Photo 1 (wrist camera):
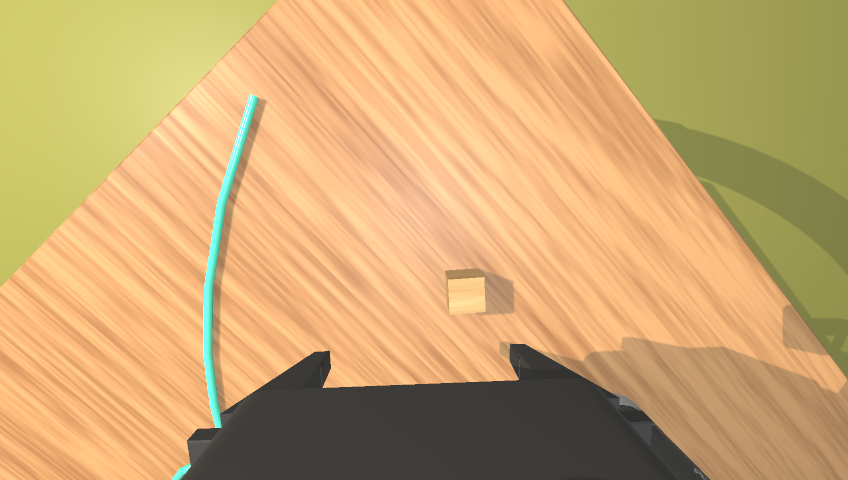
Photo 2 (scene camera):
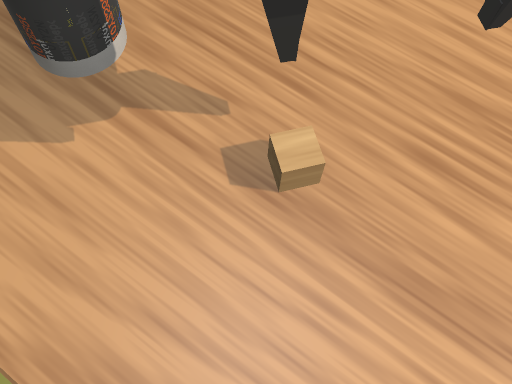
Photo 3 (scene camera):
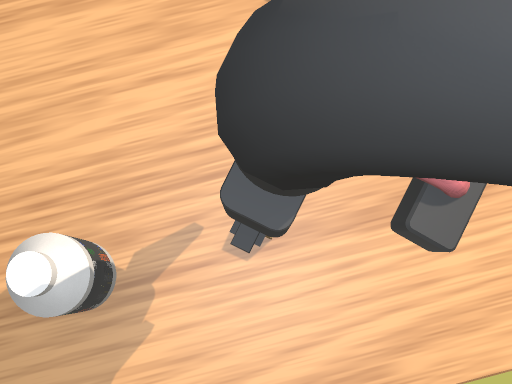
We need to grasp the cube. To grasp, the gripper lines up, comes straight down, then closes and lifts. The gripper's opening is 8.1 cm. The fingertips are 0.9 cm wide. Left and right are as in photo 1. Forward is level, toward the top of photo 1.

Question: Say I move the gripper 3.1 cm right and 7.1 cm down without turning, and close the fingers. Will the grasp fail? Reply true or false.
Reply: true

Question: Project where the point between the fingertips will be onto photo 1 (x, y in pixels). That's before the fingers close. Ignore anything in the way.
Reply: [466, 302]
